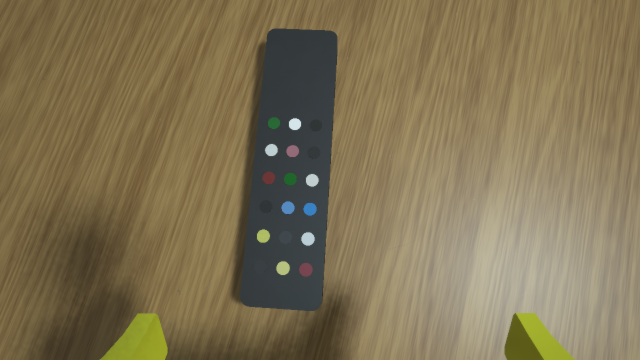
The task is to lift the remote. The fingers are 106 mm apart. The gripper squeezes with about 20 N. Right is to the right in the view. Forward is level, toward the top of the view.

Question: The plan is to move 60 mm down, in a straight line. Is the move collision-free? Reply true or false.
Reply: true

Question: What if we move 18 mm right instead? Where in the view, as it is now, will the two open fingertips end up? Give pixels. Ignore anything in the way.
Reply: [219, 332] and [568, 331]
